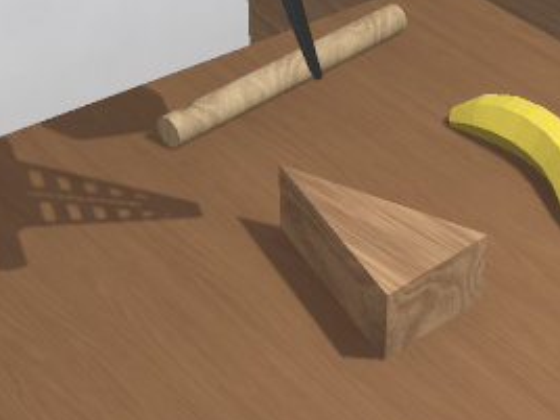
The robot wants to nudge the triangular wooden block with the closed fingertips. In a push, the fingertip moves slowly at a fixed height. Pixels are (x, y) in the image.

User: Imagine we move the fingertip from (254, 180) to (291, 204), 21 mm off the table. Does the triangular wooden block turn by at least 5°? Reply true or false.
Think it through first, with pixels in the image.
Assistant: In the image, it goes mostly right.
The center of mass is at (381, 261).
The push's line passes through the center of mass.
Pushing right, through the center of mass, slides it with almost no turn.
Answer: false
